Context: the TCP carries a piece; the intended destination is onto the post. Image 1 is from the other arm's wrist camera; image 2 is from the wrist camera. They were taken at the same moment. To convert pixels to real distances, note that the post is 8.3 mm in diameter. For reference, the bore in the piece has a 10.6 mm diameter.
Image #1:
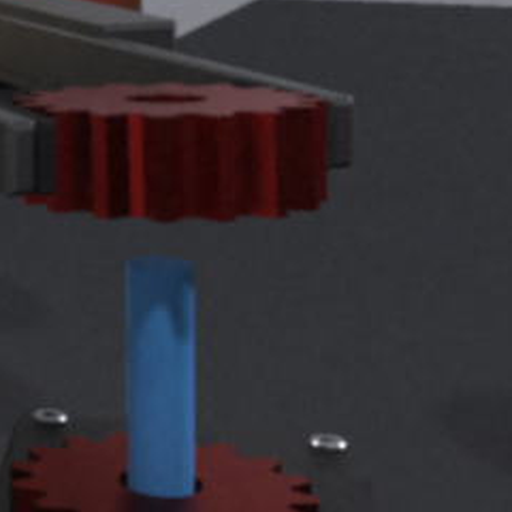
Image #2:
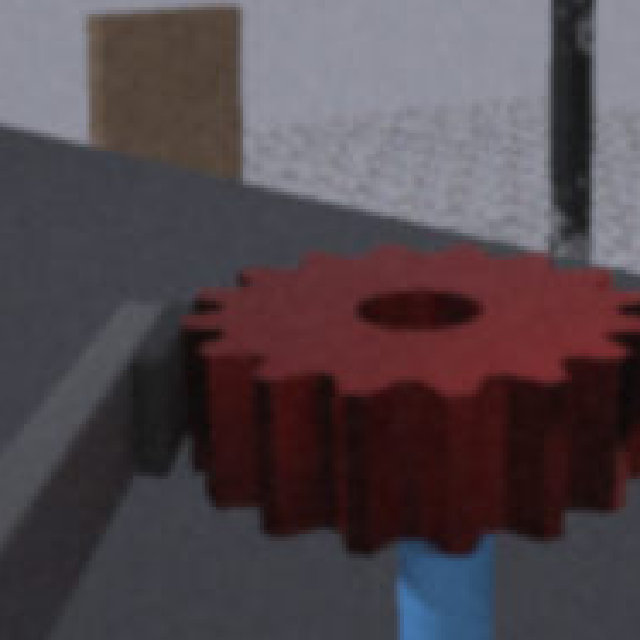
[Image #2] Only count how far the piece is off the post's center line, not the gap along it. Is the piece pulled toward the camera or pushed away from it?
pulled

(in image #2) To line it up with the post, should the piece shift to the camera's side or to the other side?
the other side

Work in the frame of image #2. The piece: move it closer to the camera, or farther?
Farther

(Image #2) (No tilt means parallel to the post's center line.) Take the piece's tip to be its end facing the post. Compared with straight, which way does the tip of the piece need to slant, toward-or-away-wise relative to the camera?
Toward the camera

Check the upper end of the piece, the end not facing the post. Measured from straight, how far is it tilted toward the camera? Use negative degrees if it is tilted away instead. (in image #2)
3.3°

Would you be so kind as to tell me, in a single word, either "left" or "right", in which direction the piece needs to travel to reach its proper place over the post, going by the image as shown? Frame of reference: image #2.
right

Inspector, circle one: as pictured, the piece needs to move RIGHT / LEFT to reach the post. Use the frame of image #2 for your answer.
Right
